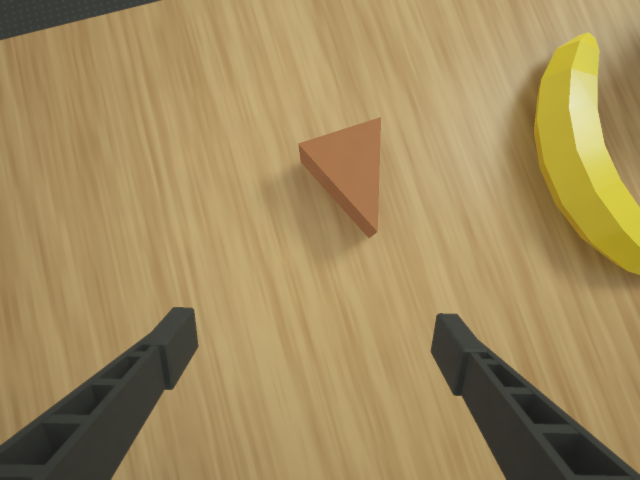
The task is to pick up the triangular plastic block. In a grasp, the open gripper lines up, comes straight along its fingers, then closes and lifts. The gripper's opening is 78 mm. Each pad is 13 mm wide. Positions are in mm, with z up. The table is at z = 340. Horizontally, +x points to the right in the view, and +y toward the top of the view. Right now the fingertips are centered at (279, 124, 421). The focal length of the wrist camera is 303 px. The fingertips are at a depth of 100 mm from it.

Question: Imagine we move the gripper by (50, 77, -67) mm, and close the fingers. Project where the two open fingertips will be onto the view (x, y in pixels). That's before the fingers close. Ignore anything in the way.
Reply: (334, 174) and (467, 177)

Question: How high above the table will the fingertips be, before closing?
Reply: 14 mm

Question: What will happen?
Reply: A finger hits the triangular plastic block on the way in.
